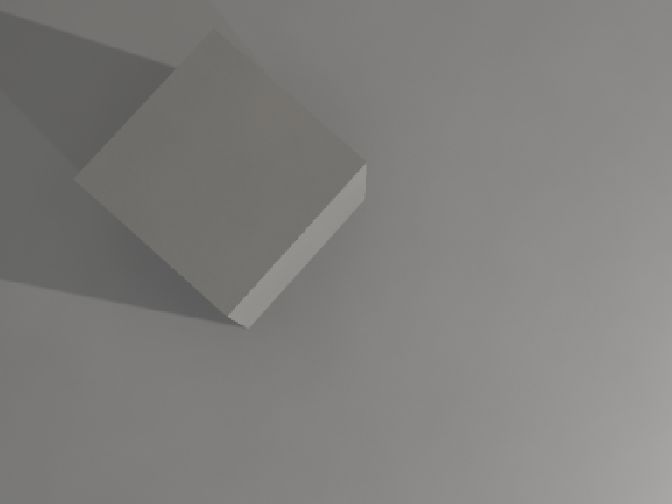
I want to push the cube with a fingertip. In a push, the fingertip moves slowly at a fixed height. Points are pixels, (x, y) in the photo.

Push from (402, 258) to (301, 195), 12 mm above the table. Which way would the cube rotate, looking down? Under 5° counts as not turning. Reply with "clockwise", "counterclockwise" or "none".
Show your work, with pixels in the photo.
In the photo, it goes mostly left.
The center of mass is at (232, 190). Projected to the push's height, it's at (238, 200).
The push's line passes above the center of mass.
Pushing left, above the center of mass, turns it counterclockwise.
Answer: counterclockwise
